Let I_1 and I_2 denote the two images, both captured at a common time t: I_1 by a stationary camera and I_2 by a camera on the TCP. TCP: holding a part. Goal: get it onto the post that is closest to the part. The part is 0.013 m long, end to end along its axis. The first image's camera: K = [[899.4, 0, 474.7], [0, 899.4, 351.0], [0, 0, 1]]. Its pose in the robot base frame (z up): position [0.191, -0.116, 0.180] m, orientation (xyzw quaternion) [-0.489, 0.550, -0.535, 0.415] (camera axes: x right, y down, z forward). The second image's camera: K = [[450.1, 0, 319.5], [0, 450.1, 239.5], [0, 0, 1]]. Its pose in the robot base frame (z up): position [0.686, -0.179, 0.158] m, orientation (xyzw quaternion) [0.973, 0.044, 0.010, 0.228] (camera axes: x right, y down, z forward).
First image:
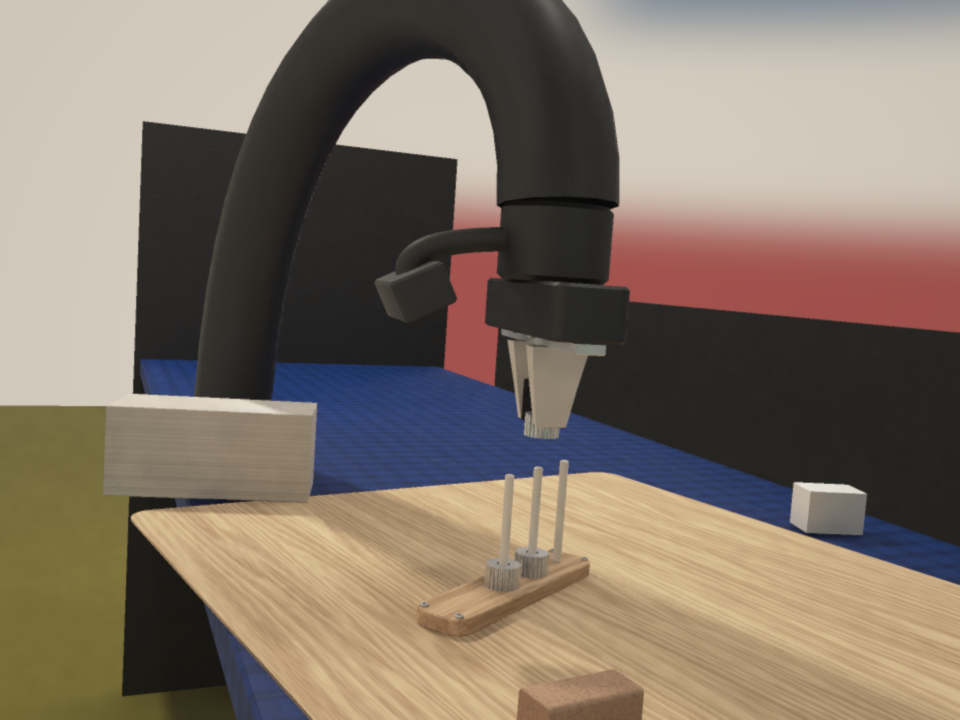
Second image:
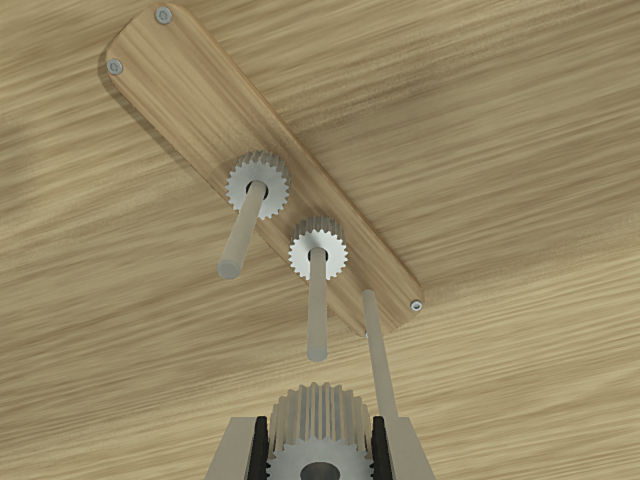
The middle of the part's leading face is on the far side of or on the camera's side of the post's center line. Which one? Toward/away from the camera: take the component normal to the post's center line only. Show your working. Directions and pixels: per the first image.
The first image: leading end at [541, 435], post at [538, 467]
The second image: leading end at [320, 419], post at [317, 355]
Let g be the gap along the axis, d the offset away from the first image's camera, and s the offset to the right in the first image
s ≈ 0.3 mm
In the first image it looks 18.4 mm out along the axis: 0.98 g + 0.2 d = 18.4
In the second image it looks 0.8 mm across the axis (right is positive): 0.94 d - 0.34 s = 0.8
Solving: g = 18.6 mm, d = 1.0 mm
=> Far side
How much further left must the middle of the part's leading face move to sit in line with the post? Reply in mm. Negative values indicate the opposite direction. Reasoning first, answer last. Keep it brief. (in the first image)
Leading end at [541, 435], post at [538, 467]
Gap along the axis ≈ 18.6 mm
Pushed straight on, it lands at [539, 467]
Its miss has a component of 0.5 px right
Scale that way ≈ 1.72 px/mm
Offset = 0.5 / 1.72 = 0.3 mm
=> +0.3
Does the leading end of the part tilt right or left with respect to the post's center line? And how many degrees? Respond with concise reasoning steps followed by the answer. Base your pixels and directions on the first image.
Leading end at [541, 435]
10 mm back along its center line: [542, 418]
If it were straight, that would be at [542, 418]
The difference has a component of 0.0 px left
At about 1.72 px/mm, that's 0.0 / 1.72 = 0.0 mm
Its rear end leans asin(0.0 / 10) = 0° that way
=> 0 degrees
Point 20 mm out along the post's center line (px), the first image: [541, 433]
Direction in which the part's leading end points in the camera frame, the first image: [-0.07, 0.99, 0.08]
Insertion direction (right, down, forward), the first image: [-0.07, 0.99, 0.08]
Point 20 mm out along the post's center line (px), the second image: [316, 422]
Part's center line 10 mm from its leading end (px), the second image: [320, 462]
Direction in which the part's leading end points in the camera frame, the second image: [0.00, -0.44, 0.90]
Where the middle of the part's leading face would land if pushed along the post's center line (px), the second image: [320, 357]
